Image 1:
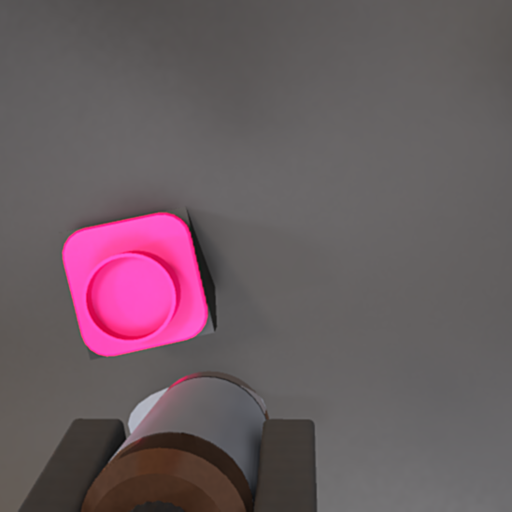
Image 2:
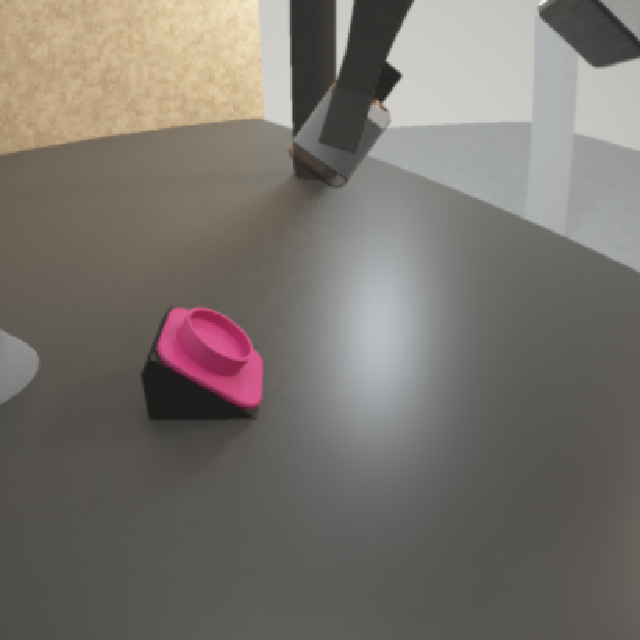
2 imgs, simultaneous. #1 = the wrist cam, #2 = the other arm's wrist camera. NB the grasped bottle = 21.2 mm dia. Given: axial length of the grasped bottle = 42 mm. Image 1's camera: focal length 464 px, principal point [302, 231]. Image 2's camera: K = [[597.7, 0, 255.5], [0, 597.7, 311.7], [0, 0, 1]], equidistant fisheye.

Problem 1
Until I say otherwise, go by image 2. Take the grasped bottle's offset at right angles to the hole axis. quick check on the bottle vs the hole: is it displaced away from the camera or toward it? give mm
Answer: toward the camera, 39.7 mm

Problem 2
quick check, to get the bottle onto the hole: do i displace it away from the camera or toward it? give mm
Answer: away from the camera, 39.7 mm

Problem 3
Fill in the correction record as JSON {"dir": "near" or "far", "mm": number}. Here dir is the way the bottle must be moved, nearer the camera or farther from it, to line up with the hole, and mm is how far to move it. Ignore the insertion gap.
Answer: {"dir": "far", "mm": 39.7}

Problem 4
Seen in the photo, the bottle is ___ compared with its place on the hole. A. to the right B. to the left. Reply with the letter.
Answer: B

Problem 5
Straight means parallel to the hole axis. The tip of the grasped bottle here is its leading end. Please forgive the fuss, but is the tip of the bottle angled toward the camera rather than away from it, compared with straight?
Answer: Yes

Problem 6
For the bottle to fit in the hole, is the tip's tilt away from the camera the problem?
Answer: No

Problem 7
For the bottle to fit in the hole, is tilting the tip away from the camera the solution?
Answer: Yes
